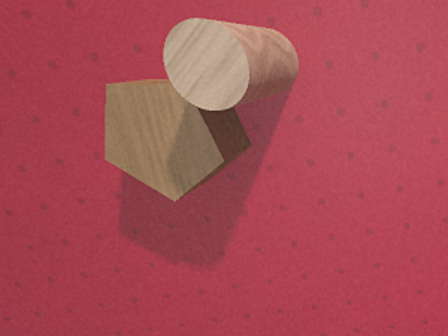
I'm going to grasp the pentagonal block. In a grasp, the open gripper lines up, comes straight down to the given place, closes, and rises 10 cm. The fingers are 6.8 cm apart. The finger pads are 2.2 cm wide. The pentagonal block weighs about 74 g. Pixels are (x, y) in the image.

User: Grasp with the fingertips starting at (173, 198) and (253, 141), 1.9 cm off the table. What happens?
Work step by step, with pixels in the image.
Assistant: Way in: clear.
The fingers overlap it by 2.2 cm from their tips.
Width at the pads: 4.8 cm
Once gripped, the pads press on it about 20° from head-on.
Weight: about 74 g
Center of mass: (179, 133), 2.5 cm horizontally from the middle of where it's gripped
The pads can hold that.
Answer: It's held firmly, and lifts cleanly.
